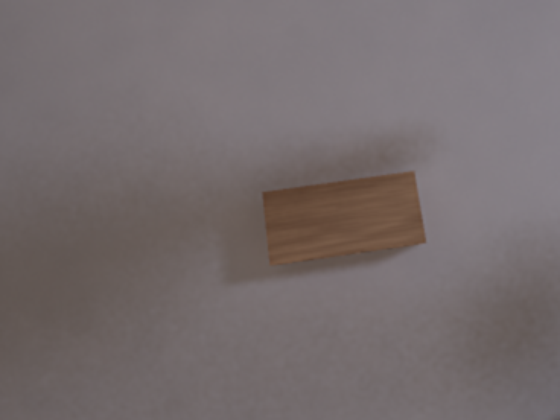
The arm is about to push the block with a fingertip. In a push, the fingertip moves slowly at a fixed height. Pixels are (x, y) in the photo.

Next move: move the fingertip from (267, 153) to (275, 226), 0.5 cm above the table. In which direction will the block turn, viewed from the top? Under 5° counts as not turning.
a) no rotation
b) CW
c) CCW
c

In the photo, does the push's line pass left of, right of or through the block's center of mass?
Left of it

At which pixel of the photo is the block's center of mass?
(343, 218)
